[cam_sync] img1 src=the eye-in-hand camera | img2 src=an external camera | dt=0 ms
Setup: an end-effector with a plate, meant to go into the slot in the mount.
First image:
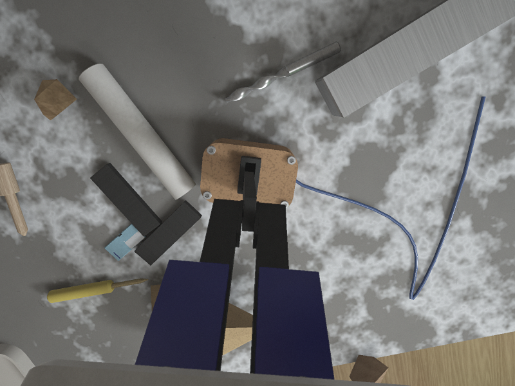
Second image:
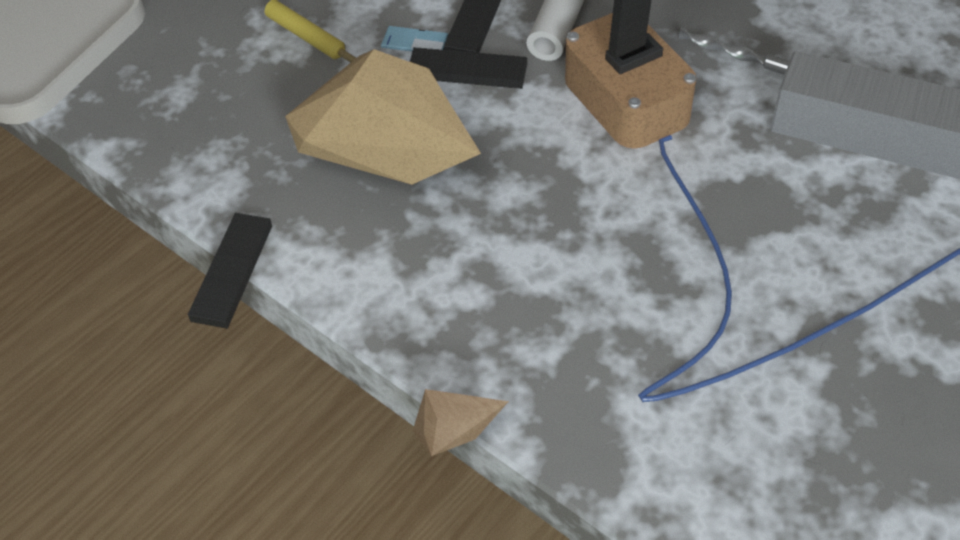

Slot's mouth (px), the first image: [249, 176]
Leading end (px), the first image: [248, 184]
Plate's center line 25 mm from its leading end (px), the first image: [248, 194]
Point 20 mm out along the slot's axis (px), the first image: [248, 184]
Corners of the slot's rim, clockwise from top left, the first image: [245, 162], [256, 163], [252, 190], [242, 189]
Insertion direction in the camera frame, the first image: [0.00, -0.27, 0.96]
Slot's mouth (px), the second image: [634, 49]
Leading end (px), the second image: [626, 48]
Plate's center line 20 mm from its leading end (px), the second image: [630, 17]
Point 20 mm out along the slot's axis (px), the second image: [637, 17]
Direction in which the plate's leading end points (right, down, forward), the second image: [0.00, 0.58, 0.81]
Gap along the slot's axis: 2.7 mm
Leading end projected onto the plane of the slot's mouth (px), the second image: [626, 52]
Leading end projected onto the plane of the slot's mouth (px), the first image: [248, 183]

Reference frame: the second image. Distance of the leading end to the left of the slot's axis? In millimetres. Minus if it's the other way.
3.9

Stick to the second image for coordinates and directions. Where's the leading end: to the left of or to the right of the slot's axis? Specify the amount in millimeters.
3.9 mm left

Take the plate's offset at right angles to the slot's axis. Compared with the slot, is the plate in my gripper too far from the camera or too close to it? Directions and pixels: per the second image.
It's too close to the camera.

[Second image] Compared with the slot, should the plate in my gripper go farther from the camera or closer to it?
It should go farther from the camera.

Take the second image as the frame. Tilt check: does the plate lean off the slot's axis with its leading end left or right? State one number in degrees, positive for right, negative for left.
-1.9
